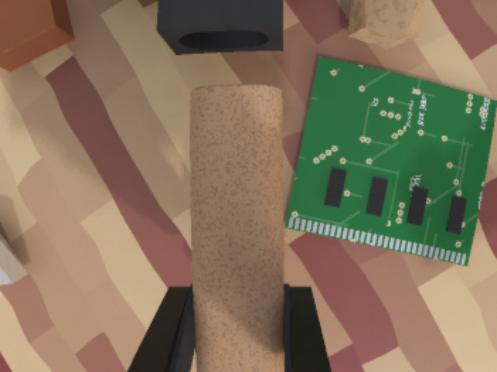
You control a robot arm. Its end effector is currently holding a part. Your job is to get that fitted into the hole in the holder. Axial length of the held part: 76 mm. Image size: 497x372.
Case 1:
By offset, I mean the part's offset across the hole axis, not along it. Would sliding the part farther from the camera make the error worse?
No

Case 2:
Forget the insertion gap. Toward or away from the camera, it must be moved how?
Away from the camera

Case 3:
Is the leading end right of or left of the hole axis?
Right

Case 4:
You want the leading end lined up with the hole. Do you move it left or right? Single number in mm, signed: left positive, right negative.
3

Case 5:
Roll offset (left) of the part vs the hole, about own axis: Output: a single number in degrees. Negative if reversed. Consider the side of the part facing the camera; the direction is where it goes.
-2

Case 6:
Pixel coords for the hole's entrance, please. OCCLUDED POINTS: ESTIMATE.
(223, 40)

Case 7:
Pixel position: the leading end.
(235, 90)

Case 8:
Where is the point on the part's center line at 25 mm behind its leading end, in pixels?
(236, 184)

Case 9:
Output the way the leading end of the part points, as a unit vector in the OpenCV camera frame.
[-0.01, -0.99, -0.13]

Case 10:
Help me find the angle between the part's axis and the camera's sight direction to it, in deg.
76

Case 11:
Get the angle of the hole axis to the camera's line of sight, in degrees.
70

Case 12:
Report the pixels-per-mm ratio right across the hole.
3.7

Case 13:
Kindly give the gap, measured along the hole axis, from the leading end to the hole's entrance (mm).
16

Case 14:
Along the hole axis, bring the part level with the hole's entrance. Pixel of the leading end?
(236, 35)
